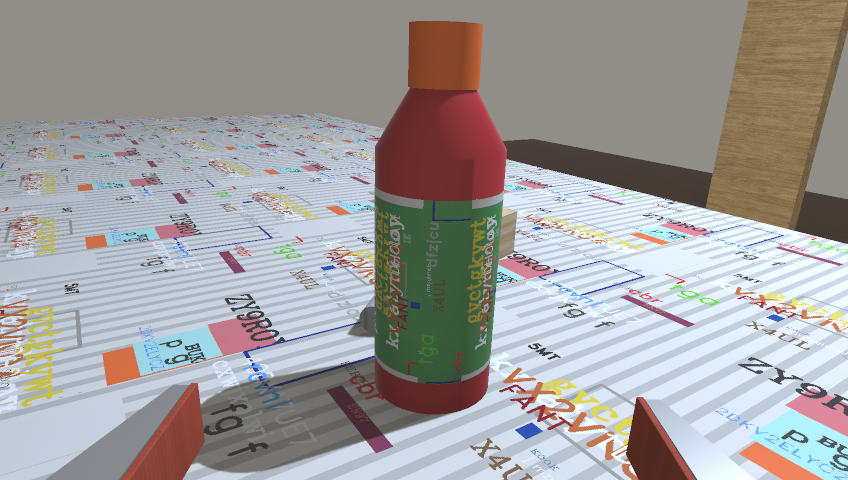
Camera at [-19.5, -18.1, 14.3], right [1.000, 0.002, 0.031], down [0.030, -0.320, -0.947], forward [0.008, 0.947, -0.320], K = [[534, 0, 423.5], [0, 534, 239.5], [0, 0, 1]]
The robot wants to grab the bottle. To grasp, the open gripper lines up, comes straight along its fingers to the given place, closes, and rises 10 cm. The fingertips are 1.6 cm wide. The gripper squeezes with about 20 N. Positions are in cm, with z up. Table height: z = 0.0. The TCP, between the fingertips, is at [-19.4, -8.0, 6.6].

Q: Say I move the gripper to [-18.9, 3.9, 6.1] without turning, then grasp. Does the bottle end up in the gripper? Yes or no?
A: Yes

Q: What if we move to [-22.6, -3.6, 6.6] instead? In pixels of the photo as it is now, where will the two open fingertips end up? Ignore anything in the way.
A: [153, 319] and [473, 329]

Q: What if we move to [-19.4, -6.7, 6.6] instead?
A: [222, 379] and [612, 391]

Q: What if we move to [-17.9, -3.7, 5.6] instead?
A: [310, 351] and [625, 361]

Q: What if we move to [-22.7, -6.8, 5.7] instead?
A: [93, 406] and [478, 417]
